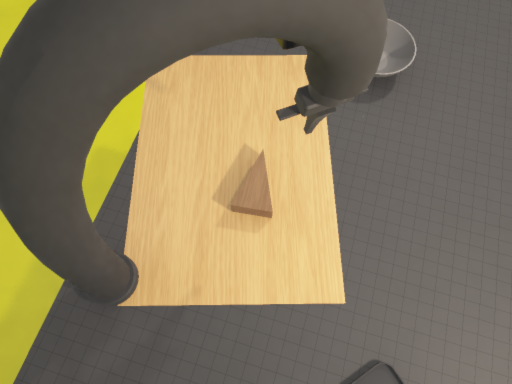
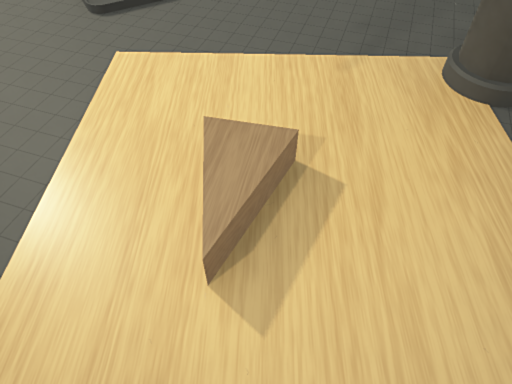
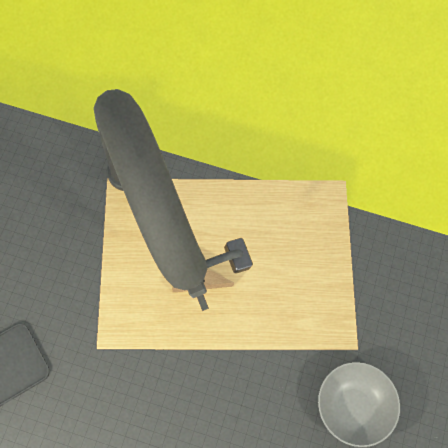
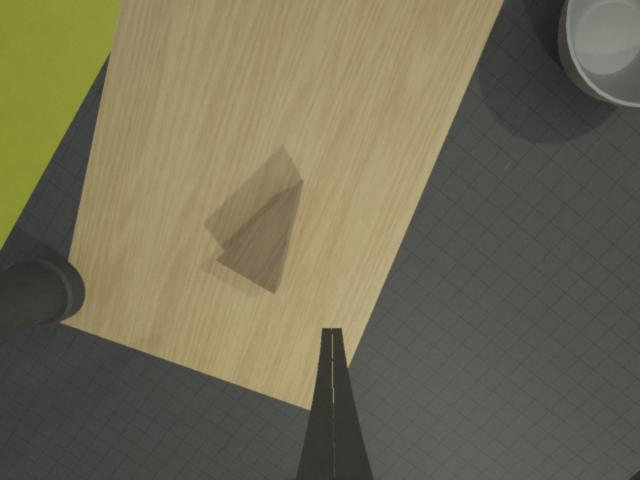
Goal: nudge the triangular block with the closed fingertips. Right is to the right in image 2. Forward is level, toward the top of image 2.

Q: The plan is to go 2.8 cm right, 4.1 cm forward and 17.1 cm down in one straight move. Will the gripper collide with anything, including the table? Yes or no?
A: No
